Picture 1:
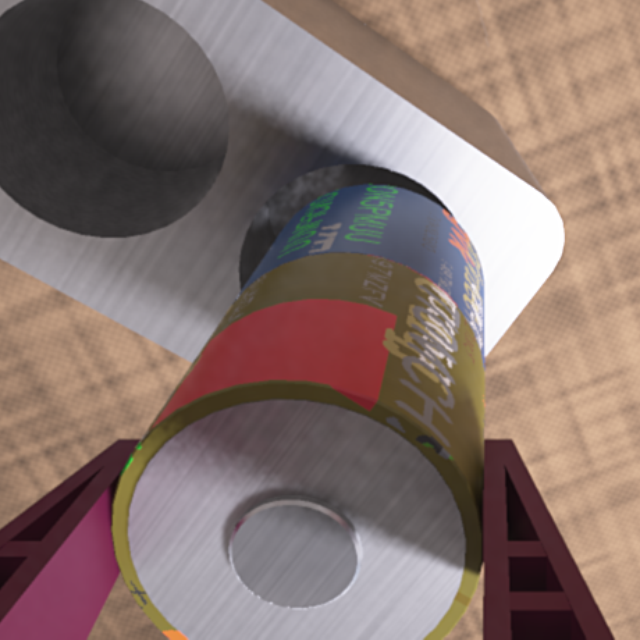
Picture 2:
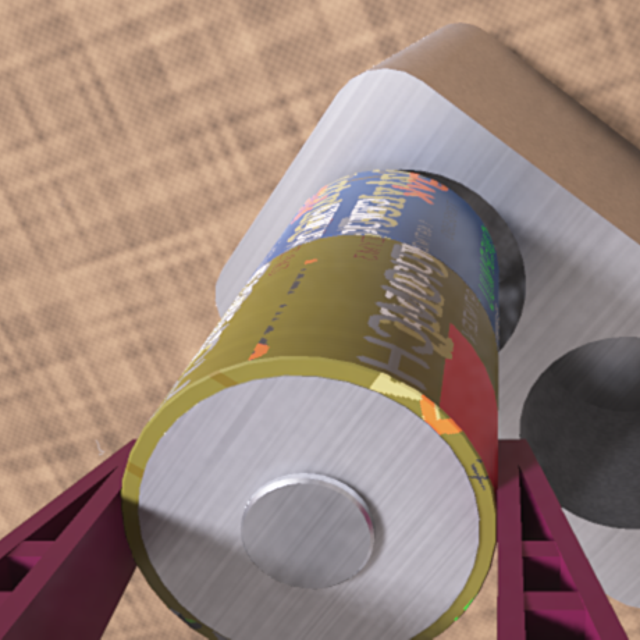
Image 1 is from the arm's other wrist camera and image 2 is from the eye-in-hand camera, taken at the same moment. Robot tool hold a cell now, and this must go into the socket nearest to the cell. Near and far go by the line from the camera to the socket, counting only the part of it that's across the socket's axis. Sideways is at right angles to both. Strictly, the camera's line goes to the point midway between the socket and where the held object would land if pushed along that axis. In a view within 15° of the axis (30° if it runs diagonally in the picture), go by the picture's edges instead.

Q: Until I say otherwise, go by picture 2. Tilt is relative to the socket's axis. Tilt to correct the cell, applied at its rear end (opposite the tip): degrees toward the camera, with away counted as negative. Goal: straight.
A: -4°

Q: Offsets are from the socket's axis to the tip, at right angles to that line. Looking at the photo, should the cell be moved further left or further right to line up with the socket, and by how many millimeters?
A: Further right, 3.3 mm

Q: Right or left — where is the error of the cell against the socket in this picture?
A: Left

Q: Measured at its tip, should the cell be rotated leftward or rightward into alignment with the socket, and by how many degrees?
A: Rightward, 6°
